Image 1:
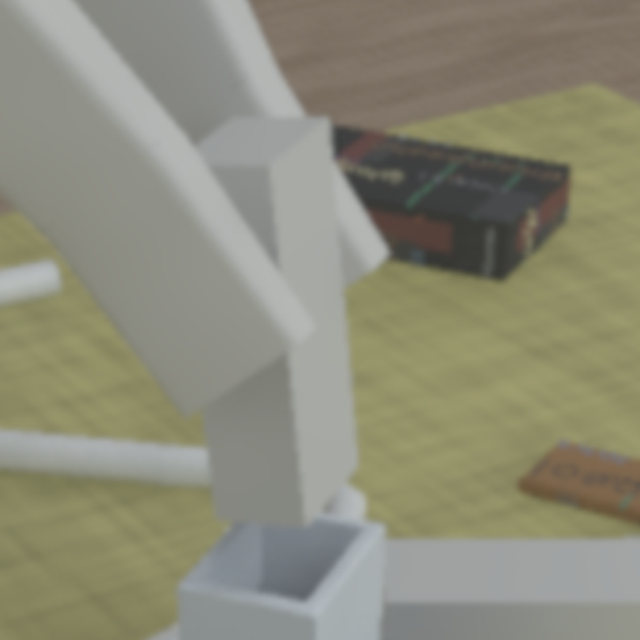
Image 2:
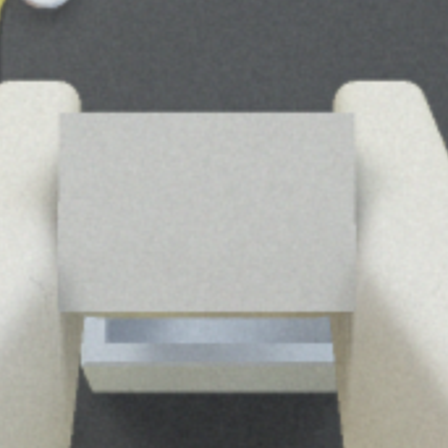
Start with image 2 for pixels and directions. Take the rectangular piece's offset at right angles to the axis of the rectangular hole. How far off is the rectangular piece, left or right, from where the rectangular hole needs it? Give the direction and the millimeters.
1.5 mm left
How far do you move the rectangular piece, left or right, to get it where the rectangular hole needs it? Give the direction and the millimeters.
1.5 mm right
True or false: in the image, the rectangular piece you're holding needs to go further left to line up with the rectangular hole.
False
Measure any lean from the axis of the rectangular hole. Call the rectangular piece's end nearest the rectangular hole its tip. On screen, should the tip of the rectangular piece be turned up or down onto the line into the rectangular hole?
down
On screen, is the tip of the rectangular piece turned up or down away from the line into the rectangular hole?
up
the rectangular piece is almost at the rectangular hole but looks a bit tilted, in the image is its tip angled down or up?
its tip is angled up.
